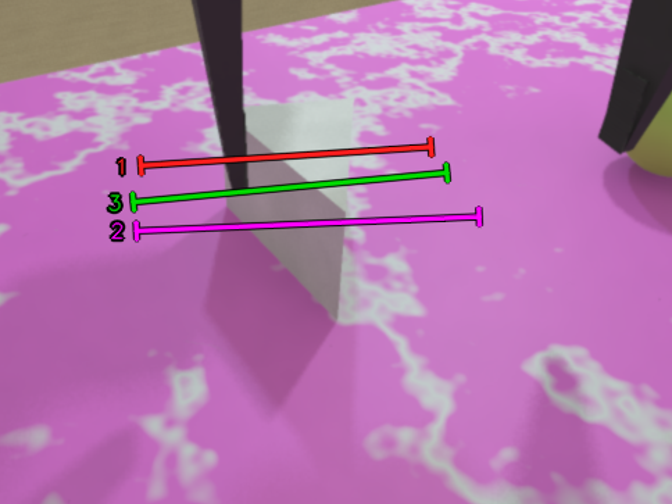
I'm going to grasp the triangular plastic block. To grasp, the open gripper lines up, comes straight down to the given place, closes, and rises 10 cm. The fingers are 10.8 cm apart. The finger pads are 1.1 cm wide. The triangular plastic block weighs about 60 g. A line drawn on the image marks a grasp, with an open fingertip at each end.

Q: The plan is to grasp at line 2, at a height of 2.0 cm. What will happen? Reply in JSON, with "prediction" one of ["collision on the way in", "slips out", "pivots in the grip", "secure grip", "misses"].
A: {"prediction": "secure grip"}
